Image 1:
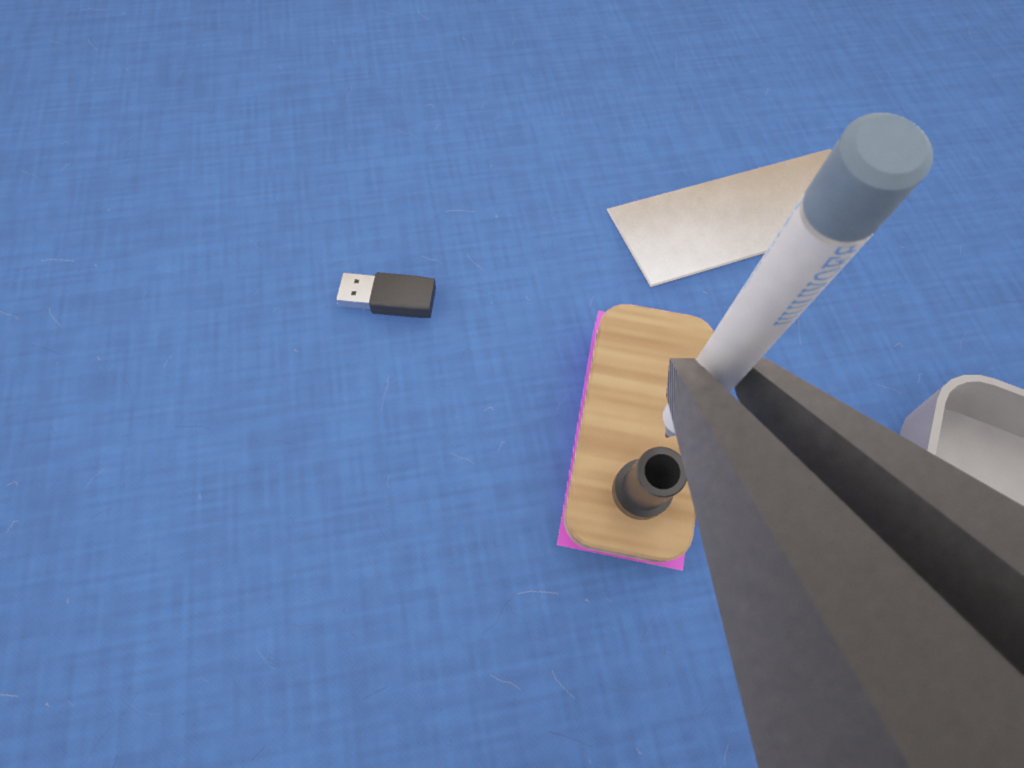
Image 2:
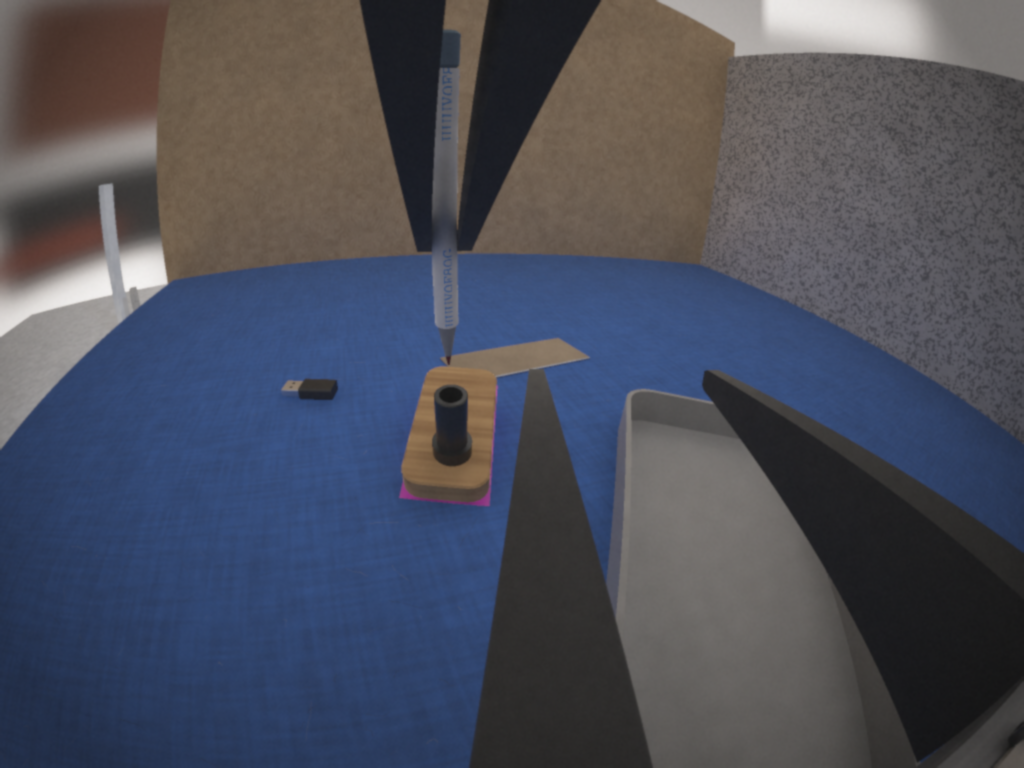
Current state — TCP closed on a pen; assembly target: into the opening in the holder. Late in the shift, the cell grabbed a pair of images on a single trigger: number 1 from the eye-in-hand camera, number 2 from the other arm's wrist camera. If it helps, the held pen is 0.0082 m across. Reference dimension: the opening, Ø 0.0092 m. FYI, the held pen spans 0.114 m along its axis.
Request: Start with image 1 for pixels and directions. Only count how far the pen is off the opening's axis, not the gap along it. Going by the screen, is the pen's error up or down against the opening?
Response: The error is up on the screen.
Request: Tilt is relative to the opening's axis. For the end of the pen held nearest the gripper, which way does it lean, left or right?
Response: left
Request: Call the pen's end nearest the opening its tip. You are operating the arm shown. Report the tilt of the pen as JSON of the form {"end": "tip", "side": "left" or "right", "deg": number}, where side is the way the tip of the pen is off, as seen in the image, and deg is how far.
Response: {"end": "tip", "side": "right", "deg": 2}
